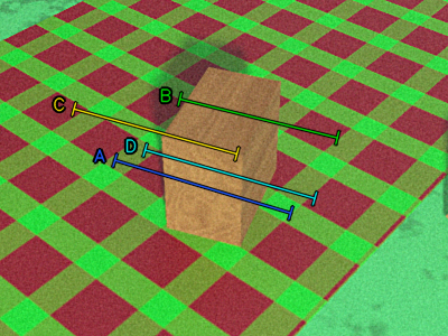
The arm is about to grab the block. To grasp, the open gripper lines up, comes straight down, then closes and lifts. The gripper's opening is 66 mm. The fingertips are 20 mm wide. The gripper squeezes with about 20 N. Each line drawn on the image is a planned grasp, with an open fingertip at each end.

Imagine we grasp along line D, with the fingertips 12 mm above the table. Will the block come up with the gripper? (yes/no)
yes
